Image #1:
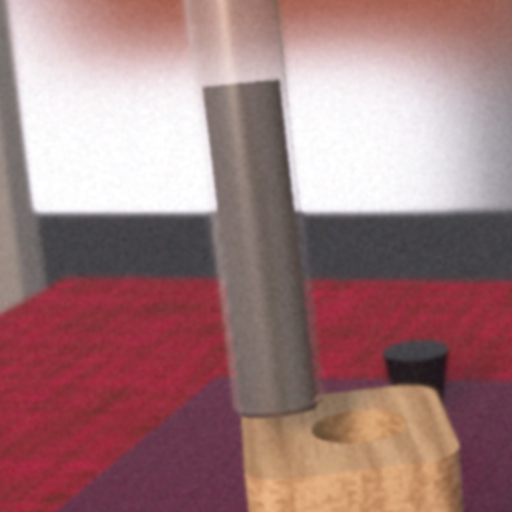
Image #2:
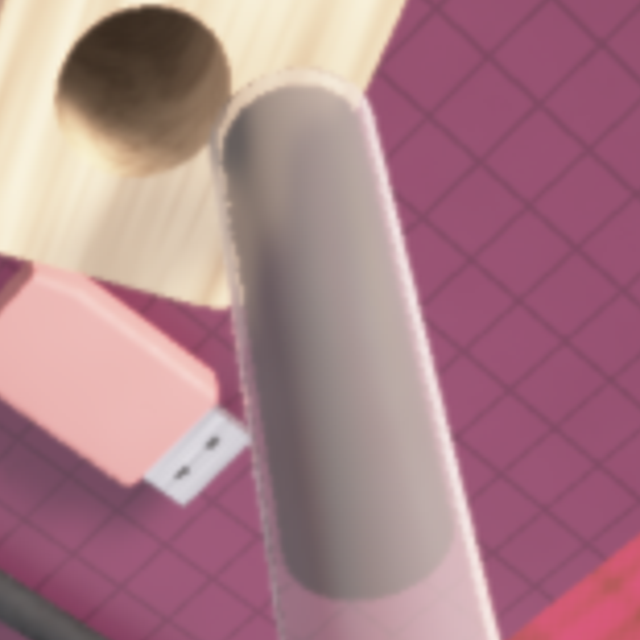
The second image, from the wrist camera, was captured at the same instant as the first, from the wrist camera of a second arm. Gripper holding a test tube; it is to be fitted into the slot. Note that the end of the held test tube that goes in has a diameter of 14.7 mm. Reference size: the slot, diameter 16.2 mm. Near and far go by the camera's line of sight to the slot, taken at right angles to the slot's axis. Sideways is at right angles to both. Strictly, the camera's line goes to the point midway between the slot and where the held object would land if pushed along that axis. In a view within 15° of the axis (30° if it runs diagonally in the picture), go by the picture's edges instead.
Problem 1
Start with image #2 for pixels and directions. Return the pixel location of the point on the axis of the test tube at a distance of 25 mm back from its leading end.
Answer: (321, 303)
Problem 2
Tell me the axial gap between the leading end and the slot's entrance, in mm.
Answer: 5.1
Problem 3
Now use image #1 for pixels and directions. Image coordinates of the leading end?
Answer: (279, 409)
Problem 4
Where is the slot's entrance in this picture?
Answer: (359, 425)
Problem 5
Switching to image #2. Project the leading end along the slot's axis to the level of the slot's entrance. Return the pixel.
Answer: (281, 112)
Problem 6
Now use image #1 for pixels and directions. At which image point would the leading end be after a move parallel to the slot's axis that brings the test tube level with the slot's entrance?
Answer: (282, 438)
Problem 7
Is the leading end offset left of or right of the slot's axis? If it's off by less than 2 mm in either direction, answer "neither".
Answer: Left
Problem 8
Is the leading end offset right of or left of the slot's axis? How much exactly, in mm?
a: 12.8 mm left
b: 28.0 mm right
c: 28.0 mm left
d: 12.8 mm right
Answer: a
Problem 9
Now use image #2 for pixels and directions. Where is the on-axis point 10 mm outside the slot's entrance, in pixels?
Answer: (153, 139)
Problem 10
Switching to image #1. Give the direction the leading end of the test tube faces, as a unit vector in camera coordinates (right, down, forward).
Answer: [0.10, 0.99, 0.12]
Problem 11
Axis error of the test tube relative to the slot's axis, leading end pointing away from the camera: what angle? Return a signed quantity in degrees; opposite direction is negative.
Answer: -8
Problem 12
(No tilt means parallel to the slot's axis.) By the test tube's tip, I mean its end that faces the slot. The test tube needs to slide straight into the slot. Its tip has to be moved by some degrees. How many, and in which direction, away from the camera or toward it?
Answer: 8 degrees, away from the camera.
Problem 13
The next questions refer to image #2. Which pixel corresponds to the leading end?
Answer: (289, 136)
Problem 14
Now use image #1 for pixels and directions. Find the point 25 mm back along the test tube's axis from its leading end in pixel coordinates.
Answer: (262, 260)
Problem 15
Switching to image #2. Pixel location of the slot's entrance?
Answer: (142, 93)
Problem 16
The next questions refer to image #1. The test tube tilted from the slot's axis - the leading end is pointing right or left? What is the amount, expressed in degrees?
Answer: 1° right
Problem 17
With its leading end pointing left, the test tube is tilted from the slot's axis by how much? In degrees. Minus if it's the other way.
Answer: -1
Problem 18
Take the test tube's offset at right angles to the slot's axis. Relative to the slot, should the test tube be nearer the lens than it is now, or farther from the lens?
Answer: Farther
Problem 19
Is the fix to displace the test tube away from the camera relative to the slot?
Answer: Yes
